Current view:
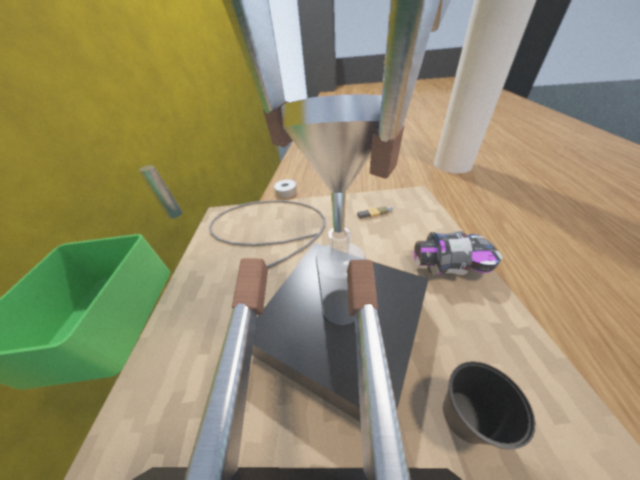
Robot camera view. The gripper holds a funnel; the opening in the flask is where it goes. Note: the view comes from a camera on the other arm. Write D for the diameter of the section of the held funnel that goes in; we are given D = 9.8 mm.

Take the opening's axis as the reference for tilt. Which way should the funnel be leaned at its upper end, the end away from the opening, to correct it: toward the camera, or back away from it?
Toward the camera
